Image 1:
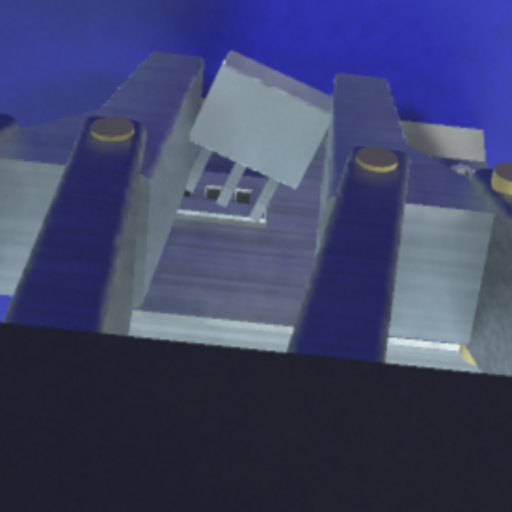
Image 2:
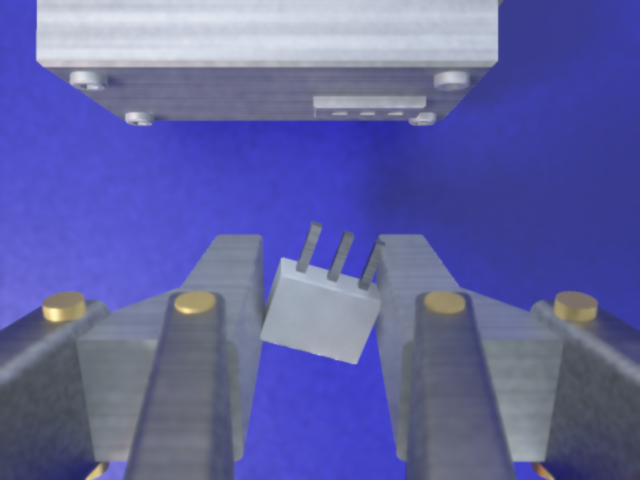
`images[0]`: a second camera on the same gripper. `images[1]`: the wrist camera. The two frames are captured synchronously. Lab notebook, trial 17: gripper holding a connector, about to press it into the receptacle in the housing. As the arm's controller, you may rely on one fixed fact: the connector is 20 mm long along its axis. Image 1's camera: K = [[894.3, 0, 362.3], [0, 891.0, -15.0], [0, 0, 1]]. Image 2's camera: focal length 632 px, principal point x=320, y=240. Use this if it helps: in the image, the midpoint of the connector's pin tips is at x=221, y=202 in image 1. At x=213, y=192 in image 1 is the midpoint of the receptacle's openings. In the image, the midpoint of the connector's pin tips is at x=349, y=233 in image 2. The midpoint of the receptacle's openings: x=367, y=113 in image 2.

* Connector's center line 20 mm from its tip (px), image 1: x=280, y=83
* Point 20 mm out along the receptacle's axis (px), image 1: x=214, y=115
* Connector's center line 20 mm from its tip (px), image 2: x=307, y=341
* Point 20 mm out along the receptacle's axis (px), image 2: x=367, y=224
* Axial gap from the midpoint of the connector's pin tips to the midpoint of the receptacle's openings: 22.1 mm
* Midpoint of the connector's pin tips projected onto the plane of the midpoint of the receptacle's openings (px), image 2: x=349, y=87
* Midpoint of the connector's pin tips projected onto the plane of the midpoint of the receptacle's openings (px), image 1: x=219, y=287
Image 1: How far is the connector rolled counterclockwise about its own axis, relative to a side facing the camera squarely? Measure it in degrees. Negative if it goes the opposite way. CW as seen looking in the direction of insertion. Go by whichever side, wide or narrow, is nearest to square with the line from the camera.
2.6
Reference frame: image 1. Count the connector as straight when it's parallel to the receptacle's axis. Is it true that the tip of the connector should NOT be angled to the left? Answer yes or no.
yes
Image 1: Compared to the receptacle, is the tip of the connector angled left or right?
Left.
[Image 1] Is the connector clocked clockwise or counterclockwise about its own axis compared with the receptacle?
Clockwise
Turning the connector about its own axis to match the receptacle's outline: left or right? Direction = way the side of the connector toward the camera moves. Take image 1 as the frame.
Right
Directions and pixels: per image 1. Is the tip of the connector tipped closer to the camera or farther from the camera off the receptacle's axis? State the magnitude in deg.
Closer, 21.5°
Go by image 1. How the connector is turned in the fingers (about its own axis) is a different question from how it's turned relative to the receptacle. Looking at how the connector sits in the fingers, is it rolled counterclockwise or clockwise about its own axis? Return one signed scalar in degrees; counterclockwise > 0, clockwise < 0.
-2.5
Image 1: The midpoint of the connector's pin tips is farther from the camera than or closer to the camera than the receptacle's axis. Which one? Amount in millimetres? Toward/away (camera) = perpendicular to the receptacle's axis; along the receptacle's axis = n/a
Closer, 18.1 mm
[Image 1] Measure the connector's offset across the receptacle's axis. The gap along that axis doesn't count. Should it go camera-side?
No.
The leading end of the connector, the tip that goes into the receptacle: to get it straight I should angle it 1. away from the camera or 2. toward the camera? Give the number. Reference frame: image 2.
1
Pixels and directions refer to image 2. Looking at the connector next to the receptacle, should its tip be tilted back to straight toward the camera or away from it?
Its tip should be tilted back away from the camera.
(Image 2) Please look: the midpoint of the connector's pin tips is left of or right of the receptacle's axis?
Left
